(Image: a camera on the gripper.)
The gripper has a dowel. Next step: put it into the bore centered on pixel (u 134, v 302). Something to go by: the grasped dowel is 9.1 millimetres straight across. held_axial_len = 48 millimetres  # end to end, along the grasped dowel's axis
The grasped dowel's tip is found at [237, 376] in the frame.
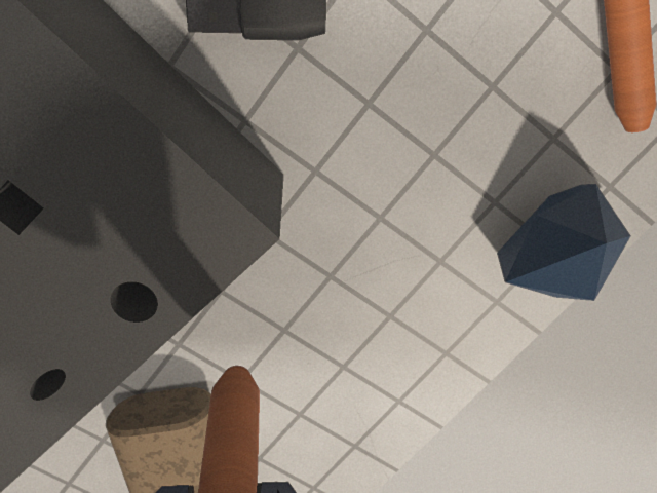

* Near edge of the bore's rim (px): [139, 282]
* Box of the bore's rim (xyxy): [110, 281, 157, 322]
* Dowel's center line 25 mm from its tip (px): [229, 471]
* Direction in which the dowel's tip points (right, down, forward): [-0.08, -0.42, 0.90]
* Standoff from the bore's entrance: 10.2 mm
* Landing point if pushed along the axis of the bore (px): [241, 347]
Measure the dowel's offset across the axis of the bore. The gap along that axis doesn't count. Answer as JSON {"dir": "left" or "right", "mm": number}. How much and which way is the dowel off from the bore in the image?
{"dir": "right", "mm": 23.6}
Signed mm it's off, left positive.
-23.6 mm
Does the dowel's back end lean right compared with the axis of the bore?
Yes
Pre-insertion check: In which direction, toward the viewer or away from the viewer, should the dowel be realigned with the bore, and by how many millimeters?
Toward the viewer, 4.0 mm
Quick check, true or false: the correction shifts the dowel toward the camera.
True
